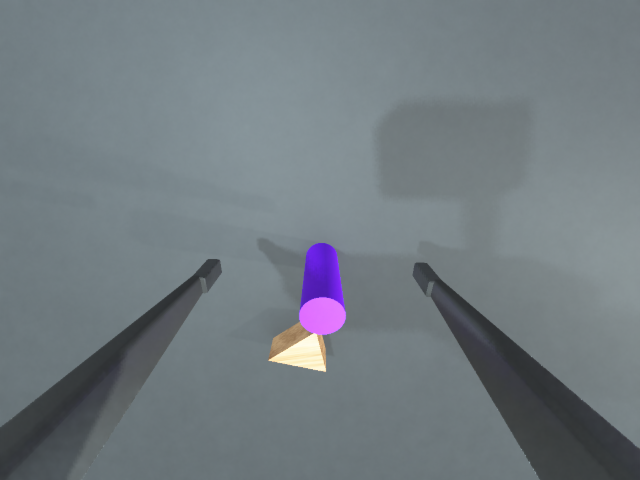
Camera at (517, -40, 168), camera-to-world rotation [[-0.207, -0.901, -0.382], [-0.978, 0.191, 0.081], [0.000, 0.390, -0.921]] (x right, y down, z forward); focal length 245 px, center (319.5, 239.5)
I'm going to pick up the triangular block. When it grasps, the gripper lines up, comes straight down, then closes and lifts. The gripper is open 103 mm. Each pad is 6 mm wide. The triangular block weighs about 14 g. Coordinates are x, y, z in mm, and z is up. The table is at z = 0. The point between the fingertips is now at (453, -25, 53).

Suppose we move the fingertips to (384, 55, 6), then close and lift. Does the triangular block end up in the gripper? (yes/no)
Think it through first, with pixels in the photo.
Open fingertips: (181, 327) and (303, 328)
Their height above the table: 6 mm
Way in: a finger hits the triangular block at (309, 341).
Answer: no

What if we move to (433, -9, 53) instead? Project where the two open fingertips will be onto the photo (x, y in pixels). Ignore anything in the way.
(206, 301) and (386, 303)

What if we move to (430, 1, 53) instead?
(193, 308) and (370, 310)

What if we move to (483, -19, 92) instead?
(132, 249) and (429, 254)
